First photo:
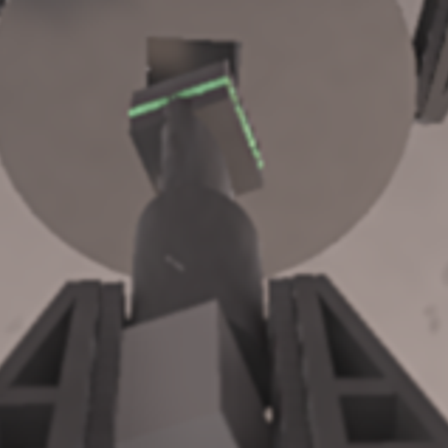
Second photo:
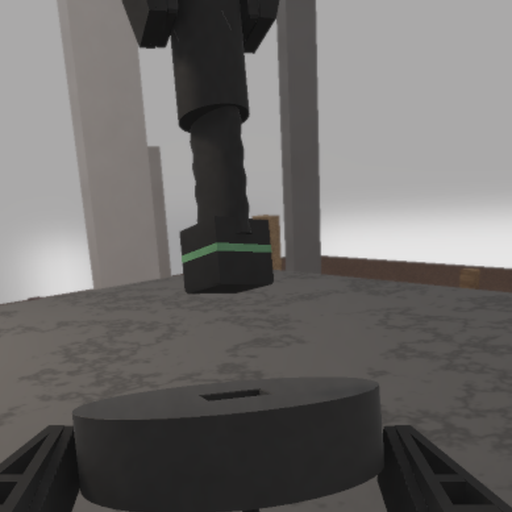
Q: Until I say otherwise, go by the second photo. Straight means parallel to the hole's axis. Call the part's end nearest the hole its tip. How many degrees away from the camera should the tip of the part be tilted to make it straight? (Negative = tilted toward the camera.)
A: 3°

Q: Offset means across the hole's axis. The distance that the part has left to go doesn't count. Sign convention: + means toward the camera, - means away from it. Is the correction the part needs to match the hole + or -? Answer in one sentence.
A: The correction is -.
